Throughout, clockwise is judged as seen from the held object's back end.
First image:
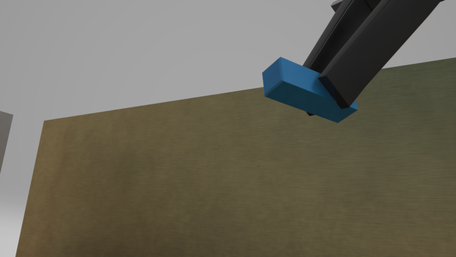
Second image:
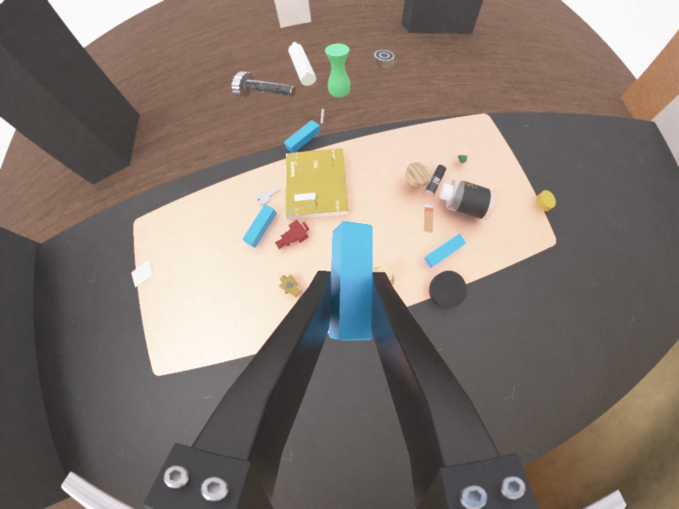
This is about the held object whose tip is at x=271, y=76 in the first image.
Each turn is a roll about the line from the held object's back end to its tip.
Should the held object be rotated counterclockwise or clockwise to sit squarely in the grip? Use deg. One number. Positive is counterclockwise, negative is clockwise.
20
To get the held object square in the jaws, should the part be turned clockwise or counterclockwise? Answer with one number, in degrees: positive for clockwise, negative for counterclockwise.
-20
